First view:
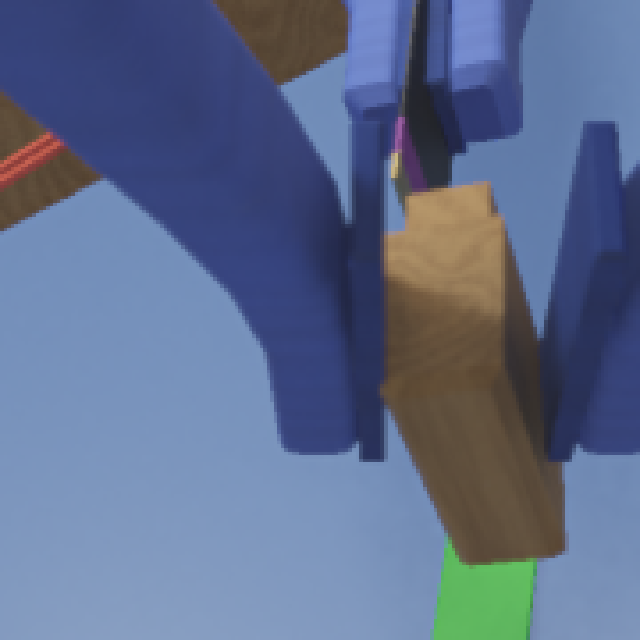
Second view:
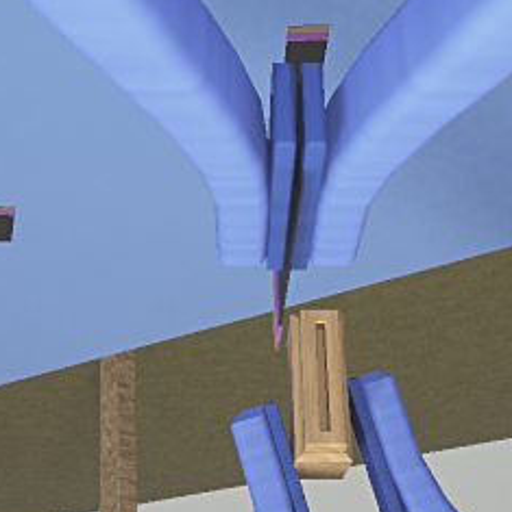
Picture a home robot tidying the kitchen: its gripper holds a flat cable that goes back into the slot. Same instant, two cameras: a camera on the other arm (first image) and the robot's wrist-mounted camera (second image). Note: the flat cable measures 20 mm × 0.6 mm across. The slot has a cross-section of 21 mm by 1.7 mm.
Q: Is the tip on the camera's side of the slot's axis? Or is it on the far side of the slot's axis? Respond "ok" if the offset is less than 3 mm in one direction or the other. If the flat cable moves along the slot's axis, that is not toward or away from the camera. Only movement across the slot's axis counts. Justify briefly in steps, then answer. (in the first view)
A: The first view: tip at (416,244), slot at (480,282)
The second view: tip at (274,298), slot at (323,374)
Let g be the gap along the axis, d the offset away from the first view's camera, and s the offset to the right in the first view
s ≈ -6.8 mm
In the first view it looks 4.3 mm out along the axis: 0.74 g - 0.67 d - 0.02 s = 4.3
In the second view it looks 10.4 mm out along the axis: 0.32 g + 0.8 d + 0.51 s = 10.4
Solving: g = 15.7 mm, d = 11.1 mm
Answer: far side
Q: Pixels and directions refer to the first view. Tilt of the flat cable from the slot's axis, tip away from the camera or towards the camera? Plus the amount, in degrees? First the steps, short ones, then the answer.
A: Tip at (416,244)
20 mm back along its center line: (429,128)
If it were straight, that would be at (422,123)
The difference has a component of 5.4 px away from the camera
At about 6.36 px/mm, that's 5.4 / 6.36 = 0.8 mm
Its rear end leans asin(0.8 / 20) = 2° that way, so its tip points towards the camera
Answer: 2° towards
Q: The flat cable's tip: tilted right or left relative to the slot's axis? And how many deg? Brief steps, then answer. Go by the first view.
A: Tip at (416,244)
20 mm back along its center line: (429,128)
If it were straight, that would be at (422,123)
The difference has a component of 6.6 px right
At about 8.26 px/mm, that's 6.6 / 8.26 = 0.8 mm
Its rear end leans asin(0.8 / 20) = 2° that way, so its tip points left
Answer: 2° left
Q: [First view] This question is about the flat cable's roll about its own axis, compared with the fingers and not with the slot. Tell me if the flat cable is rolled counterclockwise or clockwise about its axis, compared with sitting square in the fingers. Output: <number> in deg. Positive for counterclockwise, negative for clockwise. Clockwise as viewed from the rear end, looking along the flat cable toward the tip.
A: 0
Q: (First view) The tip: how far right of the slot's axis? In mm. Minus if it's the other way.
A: -6.8
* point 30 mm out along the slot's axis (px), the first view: (482,81)
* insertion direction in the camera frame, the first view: [-0.04, 0.82, -0.57]
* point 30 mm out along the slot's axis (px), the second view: (340,313)
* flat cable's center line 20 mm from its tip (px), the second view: (282,240)
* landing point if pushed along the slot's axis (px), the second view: (272,330)
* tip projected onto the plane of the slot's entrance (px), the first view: (412,352)
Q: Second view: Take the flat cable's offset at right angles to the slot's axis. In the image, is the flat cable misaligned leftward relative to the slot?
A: Yes
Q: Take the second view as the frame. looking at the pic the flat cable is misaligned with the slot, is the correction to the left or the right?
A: to the right
